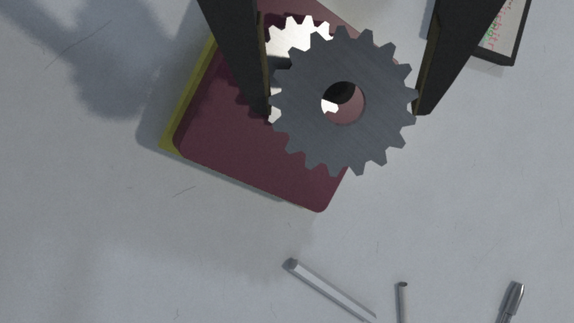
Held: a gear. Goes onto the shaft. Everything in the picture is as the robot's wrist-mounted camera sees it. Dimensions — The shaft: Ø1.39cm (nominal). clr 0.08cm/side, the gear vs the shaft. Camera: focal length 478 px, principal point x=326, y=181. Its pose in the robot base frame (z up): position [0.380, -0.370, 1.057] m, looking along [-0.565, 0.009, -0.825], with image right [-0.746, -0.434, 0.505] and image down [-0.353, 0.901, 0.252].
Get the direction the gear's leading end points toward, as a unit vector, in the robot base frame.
[-0.45, -0.19, -0.87]
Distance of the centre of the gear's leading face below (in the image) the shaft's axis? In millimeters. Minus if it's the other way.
5.1
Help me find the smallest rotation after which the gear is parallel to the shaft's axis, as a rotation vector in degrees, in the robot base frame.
[7, -27, 2]
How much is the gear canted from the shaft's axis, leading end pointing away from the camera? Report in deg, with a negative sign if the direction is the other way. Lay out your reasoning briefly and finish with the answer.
If it were straight, the gear would be seen about 32° from end-on
It's seen about 5° from end-on
Its rear end leans 32 - 5 = 27° towards the camera, so its leading end points away from the camera
=> 27
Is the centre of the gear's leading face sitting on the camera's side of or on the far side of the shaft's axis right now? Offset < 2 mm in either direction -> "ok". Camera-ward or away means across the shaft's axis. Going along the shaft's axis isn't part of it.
camera's side
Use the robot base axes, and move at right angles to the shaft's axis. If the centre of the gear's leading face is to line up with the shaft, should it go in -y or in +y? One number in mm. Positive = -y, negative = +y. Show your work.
Move down in the image ≈ -5.1 mm, along [-0.20, 0.98, -0.07]
Move away from the camera ≈ 6.6 mm, along [-0.98, -0.20, 0.01]
y: -5.1 × 0.98 + 6.6 × -0.2 = -6.3 mm
=> 6.3
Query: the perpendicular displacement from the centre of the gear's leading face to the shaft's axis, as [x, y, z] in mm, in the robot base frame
[-5.4, -6.3, 0.4]
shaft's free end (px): x=342, y=87
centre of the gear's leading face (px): x=342, y=102
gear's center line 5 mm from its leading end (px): x=343, y=103
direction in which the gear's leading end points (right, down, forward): [-0.02, -0.23, 0.97]
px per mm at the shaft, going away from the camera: 2.2
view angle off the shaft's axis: 32°
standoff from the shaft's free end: 14.1 mm
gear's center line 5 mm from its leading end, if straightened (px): x=349, y=104
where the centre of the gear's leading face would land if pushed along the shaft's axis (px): x=324, y=95
